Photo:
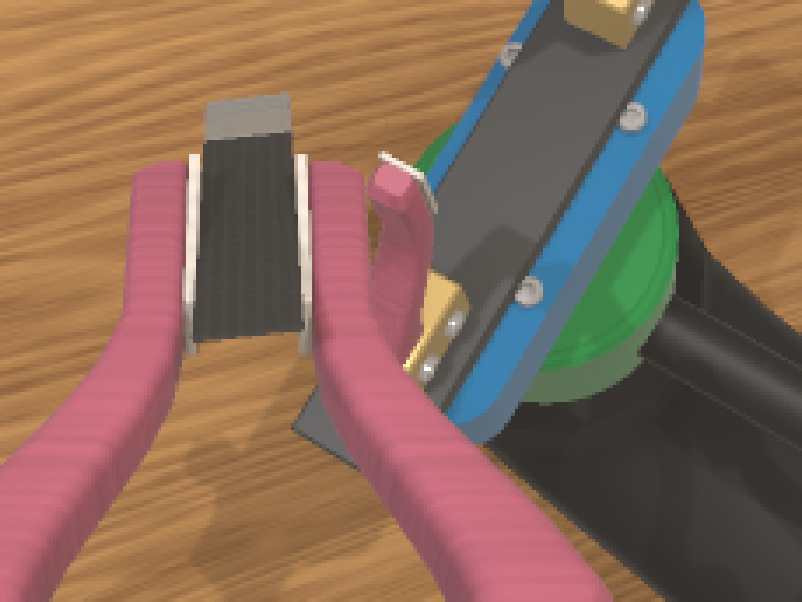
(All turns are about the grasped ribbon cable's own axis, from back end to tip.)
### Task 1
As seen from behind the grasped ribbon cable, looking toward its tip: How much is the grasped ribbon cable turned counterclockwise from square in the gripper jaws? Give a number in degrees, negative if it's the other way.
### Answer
+7
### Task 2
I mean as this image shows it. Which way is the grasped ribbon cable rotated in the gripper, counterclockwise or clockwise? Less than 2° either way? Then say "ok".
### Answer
counterclockwise
